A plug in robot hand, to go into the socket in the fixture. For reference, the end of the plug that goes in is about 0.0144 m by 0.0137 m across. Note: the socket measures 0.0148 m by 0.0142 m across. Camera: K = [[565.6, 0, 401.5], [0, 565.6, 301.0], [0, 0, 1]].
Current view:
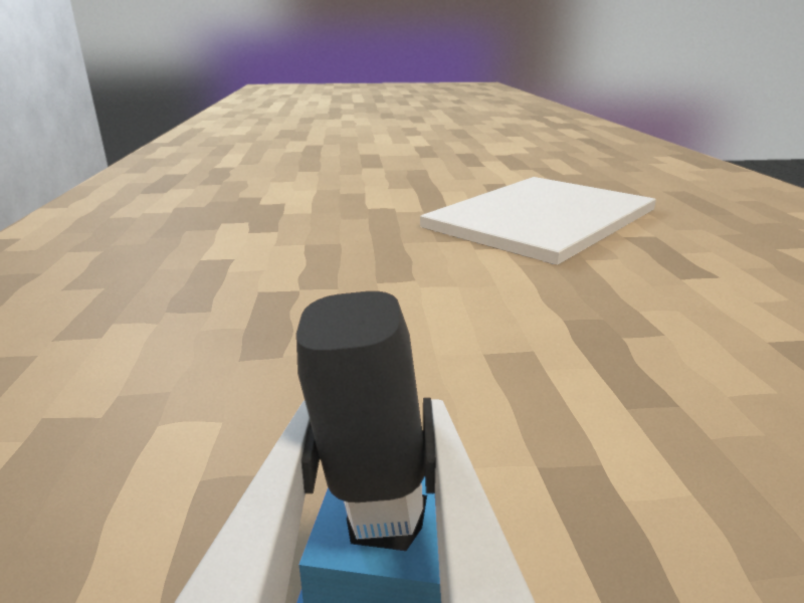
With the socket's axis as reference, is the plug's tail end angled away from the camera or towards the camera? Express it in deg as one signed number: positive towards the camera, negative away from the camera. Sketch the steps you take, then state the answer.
If it were straight, the plug would be seen about 44° from end-on
It's seen about 40° from end-on
Its tail end leans 44 - 40 = 4° towards the camera, so its tip points away from the camera
Answer: +4
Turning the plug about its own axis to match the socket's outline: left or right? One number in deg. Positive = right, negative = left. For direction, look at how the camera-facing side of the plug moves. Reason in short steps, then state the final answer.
Across its tip, its midline runs from (348, 509) to (422, 503)
Matched to the socket, that would run from (349, 504) to (422, 508)
So it's rolled about 9° right
Answer: -9
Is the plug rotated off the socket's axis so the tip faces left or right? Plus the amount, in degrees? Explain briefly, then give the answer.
Tip at (385, 506)
30 mm back along its center line: (361, 383)
If it were straight, that would be at (382, 373)
The difference has a component of 21.4 px left
At about 6.03 px/mm, that's 21.4 / 6.03 = 3.5 mm
Its tail end leans asin(3.5 / 30) = 7° that way, so its tip points right
Answer: 7° right
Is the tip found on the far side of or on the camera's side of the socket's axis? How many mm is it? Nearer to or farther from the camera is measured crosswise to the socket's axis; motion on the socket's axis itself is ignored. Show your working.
Tip at (385, 506), socket at (385, 517)
Gap along the axis ≈ 2.9 mm
Pushed straight in, it lands at (385, 517)
Its miss has a component of 0.1 px away from the camera
Scale that way ≈ 4.03 px/mm
Offset = 0.1 / 4.03 = 0.0 mm
Answer: 0.0 mm
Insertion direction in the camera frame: [0.00, 0.90, 0.43]
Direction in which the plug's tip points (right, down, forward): [0.12, 0.86, 0.51]
